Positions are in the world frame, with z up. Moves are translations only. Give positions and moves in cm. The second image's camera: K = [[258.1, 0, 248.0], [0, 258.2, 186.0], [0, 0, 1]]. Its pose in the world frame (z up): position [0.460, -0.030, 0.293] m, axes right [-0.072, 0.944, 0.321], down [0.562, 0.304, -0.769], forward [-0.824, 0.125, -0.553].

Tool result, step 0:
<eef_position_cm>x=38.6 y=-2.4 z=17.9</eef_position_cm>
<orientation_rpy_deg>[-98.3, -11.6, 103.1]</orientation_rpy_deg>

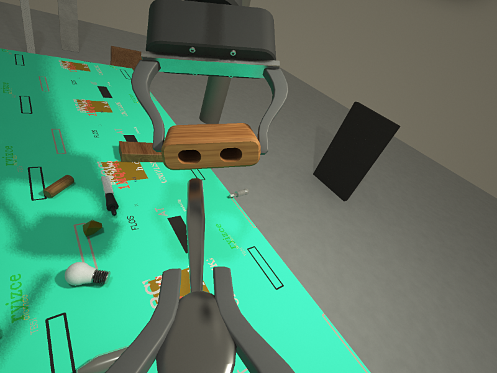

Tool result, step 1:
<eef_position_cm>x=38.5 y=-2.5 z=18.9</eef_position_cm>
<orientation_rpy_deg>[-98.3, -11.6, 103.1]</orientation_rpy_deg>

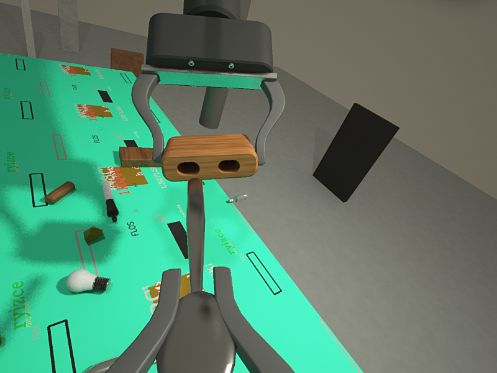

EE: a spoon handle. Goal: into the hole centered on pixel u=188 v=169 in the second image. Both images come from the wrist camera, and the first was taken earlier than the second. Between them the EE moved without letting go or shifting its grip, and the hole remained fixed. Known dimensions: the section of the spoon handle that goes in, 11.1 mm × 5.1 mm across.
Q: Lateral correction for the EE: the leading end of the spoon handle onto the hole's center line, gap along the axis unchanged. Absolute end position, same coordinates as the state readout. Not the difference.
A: x=38.6 y=-3.1 z=19.0

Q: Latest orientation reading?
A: [-98.3, -11.6, 103.1]

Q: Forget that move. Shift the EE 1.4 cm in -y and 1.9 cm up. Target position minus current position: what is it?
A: x=0.0 y=-1.4 z=1.9
